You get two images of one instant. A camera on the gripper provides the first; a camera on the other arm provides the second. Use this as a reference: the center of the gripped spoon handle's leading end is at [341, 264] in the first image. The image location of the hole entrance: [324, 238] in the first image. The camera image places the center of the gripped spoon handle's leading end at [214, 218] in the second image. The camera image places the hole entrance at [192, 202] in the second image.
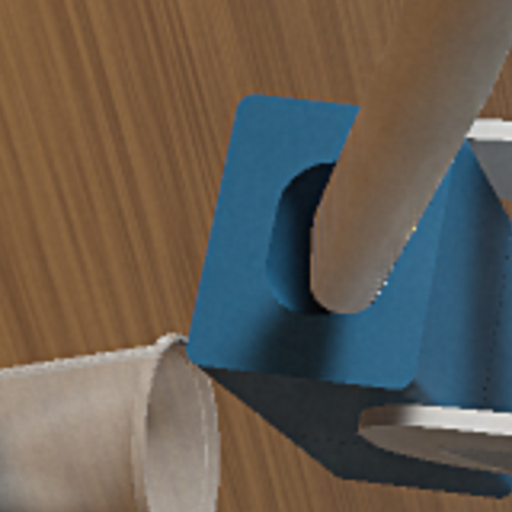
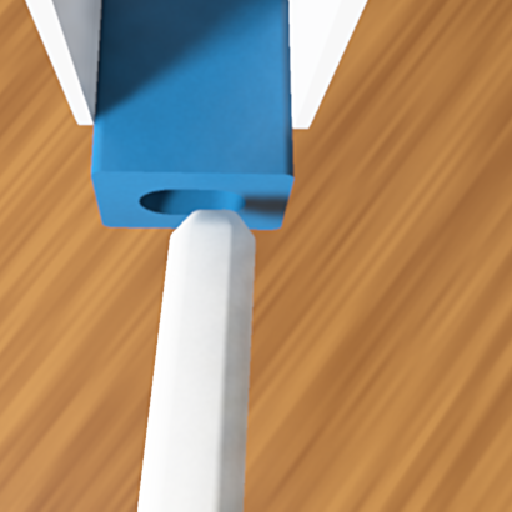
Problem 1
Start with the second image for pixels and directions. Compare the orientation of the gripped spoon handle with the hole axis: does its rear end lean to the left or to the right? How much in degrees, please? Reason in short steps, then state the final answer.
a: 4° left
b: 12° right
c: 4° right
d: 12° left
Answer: Leading end at [214, 218]
30 mm back along its center line: [198, 412]
If it were straight, that would be at [213, 437]
The difference has a component of 15.2 px to the left
At about 8.03 px/mm, that's 15.2 / 8.03 = 1.9 mm
Its rear end leans asin(1.9 / 30) = 4° that way, so its leading end points to the right
Answer: a

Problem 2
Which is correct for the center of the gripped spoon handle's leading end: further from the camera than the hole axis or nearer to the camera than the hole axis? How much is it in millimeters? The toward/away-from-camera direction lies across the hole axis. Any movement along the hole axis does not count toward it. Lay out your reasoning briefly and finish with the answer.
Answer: The second image: leading end at [214, 218], hole at [192, 202]
The first image: leading end at [341, 264], hole at [324, 238]
Let g be the gap along the axis, d the offset away from the second image's camera, and s the offset to the right in the second image
s ≈ 3.2 mm
In the second image it looks 2.2 mm out along the axis: 0.93 g + 0.36 d = 2.2
In the first image it looks -0.3 mm across the axis (right is positive): -0.67 d - 0.74 s = -0.3
Solving: g = 3.6 mm, d = -3.1 mm
Answer: nearer, 3.1 mm

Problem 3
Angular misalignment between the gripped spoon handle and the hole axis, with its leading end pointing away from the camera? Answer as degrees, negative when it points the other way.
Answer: 19

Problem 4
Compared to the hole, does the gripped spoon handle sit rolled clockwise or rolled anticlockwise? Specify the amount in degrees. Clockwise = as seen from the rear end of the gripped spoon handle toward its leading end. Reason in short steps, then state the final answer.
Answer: Across its leading end, its midline runs from [190, 219] to [239, 218]
Matched to the hole, that would run from [190, 216] to [239, 220]
So it's rolled about 8° anticlockwise
Answer: anticlockwise, 8°

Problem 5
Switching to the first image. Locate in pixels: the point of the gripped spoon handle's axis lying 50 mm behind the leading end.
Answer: [424, 94]

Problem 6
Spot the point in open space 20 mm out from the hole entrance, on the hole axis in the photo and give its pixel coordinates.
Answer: [275, 180]

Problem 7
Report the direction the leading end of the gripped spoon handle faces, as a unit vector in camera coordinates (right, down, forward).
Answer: [-0.28, 0.35, 0.89]

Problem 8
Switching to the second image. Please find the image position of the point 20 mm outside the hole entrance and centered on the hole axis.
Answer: [190, 339]

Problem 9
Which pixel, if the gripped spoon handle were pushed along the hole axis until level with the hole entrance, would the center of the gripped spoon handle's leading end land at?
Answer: [215, 195]

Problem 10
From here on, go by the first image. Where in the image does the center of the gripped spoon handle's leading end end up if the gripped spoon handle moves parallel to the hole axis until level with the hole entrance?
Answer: [349, 273]

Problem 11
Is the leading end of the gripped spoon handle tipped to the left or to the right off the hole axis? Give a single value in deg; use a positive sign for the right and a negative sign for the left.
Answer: -19

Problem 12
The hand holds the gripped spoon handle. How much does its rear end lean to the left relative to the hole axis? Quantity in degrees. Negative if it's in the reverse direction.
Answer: -19

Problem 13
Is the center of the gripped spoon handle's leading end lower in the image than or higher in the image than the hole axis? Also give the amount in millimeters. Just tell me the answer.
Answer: lower, 3.6 mm

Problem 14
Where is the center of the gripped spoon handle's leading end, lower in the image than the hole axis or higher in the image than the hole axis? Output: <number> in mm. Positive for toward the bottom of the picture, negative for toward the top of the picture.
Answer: 3.6
